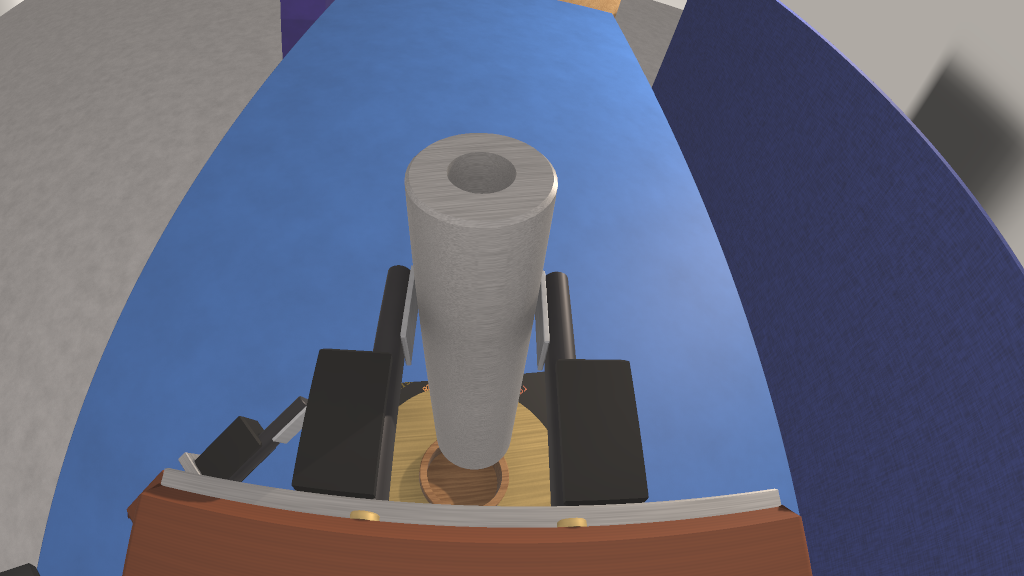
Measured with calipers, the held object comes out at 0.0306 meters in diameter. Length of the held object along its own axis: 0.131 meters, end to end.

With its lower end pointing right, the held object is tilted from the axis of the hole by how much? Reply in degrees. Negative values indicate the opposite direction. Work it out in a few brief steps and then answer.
Lower end at (473, 434)
50 mm back along its center line: (475, 376)
If it were straight, that would be at (494, 378)
The difference has a component of 19.0 px left
At about 3.08 px/mm, that's 19.0 / 3.08 = 6.2 mm
Its rear end leans asin(6.2 / 50) = 7° that way, so its lower end points right
So: 7
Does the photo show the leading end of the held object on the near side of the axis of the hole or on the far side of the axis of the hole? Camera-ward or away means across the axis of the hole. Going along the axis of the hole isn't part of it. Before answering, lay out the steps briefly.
Lower end at (473, 434), hole at (464, 473)
Gap along the axis ≈ 31.7 mm
Pushed straight in, it lands at (464, 459)
Its miss has a component of 13.4 px to the far side
Scale that way ≈ 1.99 px/mm
Offset = 13.4 / 1.99 = 6.7 mm
So: far side
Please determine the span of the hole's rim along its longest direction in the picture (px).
76 px
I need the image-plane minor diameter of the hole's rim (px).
69 px
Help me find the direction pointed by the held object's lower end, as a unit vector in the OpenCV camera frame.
[-0.07, 0.64, 0.77]
